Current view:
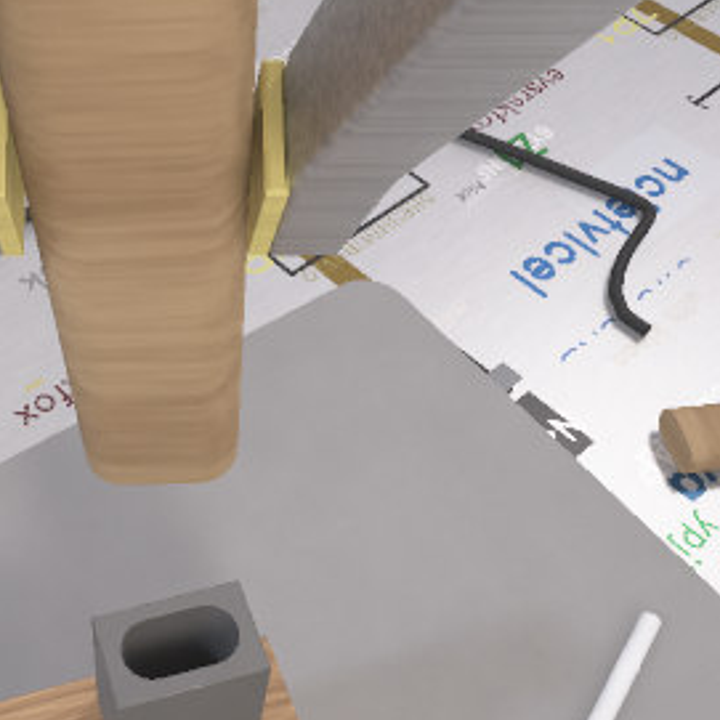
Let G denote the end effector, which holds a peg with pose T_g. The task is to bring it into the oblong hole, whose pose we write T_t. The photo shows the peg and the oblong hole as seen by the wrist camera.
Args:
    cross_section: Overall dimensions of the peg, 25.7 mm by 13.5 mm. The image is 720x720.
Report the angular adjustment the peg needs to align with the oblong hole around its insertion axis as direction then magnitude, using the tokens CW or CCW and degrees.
CCW 15
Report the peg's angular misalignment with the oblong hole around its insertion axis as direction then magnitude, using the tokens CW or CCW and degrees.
CW 15
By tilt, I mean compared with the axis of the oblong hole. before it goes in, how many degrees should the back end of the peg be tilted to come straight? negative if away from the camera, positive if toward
-10°
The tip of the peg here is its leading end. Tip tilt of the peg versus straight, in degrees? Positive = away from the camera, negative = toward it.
+10°
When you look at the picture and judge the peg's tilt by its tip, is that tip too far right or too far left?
The tip is too far right.
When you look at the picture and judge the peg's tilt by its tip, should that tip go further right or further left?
The tip should go further left.
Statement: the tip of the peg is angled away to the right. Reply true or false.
true
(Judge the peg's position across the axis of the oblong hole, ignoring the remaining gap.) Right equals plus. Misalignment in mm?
-5.1 mm
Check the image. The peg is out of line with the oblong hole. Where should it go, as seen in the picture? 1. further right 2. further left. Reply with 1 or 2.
1
